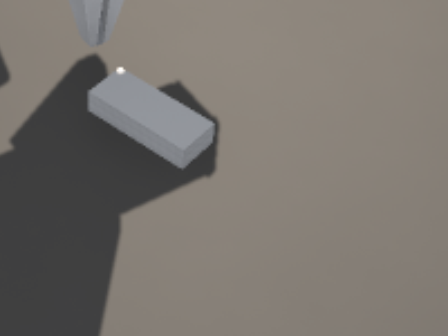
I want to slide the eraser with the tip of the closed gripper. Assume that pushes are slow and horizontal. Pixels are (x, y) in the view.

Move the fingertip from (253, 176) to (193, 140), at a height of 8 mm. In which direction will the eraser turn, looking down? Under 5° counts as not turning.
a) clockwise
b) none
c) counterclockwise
b
